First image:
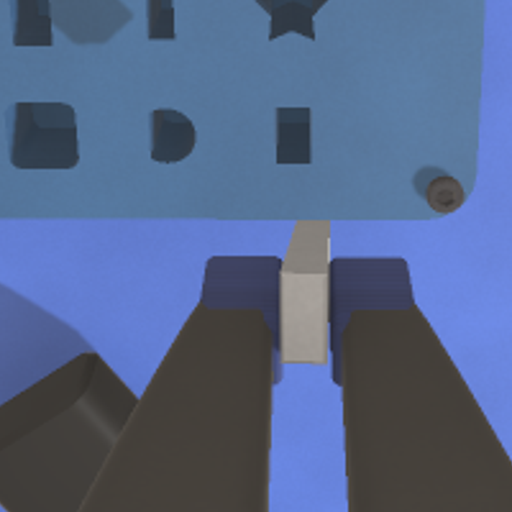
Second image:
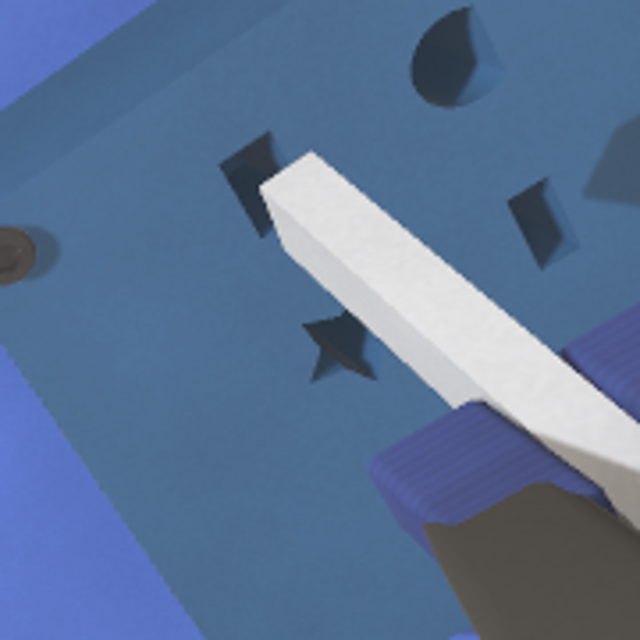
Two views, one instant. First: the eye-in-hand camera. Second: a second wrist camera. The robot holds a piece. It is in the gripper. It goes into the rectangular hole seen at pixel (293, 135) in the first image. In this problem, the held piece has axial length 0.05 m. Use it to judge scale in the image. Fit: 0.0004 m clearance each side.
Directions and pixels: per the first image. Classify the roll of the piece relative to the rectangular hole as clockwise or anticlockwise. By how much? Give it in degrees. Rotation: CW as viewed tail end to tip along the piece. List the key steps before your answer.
Across its tip, its midline runs from (296, 251) to (330, 251)
Matched to the rectangular hole, that would run from (296, 251) to (330, 251)
So it's rolled about 0°
Final answer: 0°
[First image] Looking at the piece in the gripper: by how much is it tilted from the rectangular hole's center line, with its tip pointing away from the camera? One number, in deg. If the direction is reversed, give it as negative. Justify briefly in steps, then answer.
Tip at (313, 251)
30 mm back along its center line: (308, 286)
If it were straight, that would be at (316, 369)
The difference has a component of 73.1 px nearer to the camera
At about 6.66 px/mm, that's 73.1 / 6.66 = 11.0 mm
Its tail end leans asin(11.0 / 30) = 22° that way, so its tip points further from the camera
Final answer: 22
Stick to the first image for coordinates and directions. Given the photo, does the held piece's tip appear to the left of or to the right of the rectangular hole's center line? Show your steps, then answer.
Tip at (313, 251), rectangular hole at (293, 135)
Gap along the axis ≈ 23.5 mm
Pushed straight in, it lands at (312, 184)
Its miss has a component of 19.3 px to the right
Scale that way ≈ 5.68 px/mm
Offset = 19.3 / 5.68 = 3.4 mm
Final answer: Right
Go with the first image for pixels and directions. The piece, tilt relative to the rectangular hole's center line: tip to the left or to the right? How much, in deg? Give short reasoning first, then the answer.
Tip at (313, 251)
30 mm back along its center line: (308, 286)
If it were straight, that would be at (316, 369)
The difference has a component of 7.6 px to the left
At about 7.76 px/mm, that's 7.6 / 7.76 = 1.0 mm
Its tail end leans asin(1.0 / 30) = 2° that way, so its tip points to the right
Final answer: 2° right
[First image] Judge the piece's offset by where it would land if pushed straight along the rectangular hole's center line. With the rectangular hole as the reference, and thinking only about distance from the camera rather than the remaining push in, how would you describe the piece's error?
Further from the camera than the target
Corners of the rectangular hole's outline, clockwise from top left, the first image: (275, 107), (310, 107), (310, 163), (276, 163)
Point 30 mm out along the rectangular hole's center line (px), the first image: (291, 217)
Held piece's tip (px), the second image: (295, 200)
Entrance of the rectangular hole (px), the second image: (265, 185)
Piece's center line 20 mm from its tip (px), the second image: (438, 326)
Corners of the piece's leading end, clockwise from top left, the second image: (256, 184), (309, 149), (332, 214), (282, 248)
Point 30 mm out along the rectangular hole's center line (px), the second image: (405, 277)
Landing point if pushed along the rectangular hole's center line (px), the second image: (198, 137)
